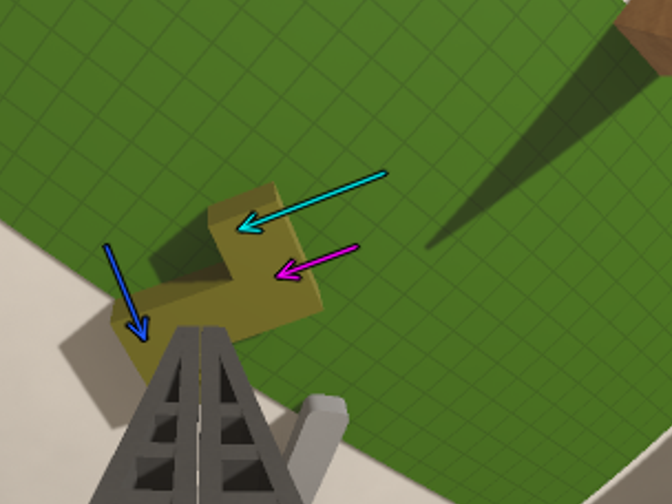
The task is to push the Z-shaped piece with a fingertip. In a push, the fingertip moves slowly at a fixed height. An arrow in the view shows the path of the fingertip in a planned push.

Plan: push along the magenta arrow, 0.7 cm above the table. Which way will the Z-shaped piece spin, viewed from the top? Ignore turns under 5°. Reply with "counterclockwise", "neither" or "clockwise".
neither
